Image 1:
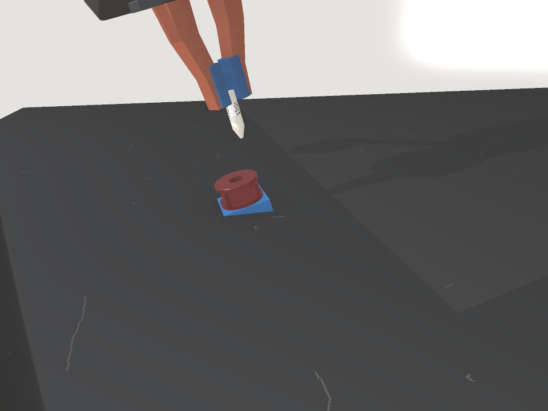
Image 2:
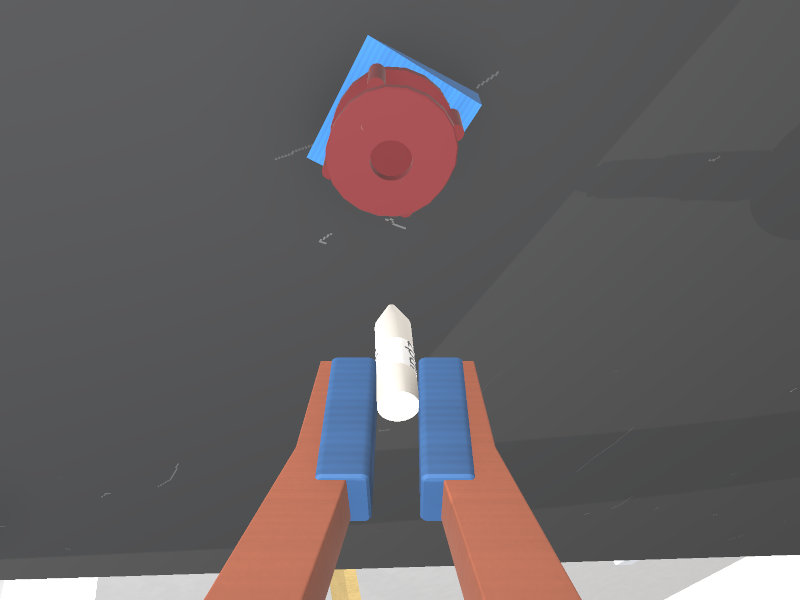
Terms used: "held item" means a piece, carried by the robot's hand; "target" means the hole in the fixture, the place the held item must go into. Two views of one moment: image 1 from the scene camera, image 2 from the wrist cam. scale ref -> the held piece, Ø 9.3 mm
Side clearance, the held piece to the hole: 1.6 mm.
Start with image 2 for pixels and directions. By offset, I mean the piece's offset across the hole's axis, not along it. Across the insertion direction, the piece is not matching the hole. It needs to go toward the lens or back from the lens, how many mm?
Toward the lens, 24.9 mm.
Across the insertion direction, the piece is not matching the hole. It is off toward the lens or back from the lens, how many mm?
Back from the lens, 24.9 mm.
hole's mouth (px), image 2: (391, 160)
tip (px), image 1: (241, 138)
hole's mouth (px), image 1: (236, 179)
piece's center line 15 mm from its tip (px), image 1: (236, 119)
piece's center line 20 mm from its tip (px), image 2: (395, 357)
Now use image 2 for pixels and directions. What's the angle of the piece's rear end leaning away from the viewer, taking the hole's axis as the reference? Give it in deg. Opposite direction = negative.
-2
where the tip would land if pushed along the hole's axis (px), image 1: (255, 181)
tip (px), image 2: (391, 307)
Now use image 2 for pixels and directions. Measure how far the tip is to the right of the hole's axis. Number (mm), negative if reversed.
0.5
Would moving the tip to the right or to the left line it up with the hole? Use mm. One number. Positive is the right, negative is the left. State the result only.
-0.5
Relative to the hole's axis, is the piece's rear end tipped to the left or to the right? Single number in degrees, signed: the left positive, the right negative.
-3
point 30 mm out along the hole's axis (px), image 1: (225, 146)
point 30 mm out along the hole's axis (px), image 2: (390, 211)
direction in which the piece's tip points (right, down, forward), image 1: [0.26, 0.90, 0.35]
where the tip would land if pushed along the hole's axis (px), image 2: (392, 234)
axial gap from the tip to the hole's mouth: 37.4 mm
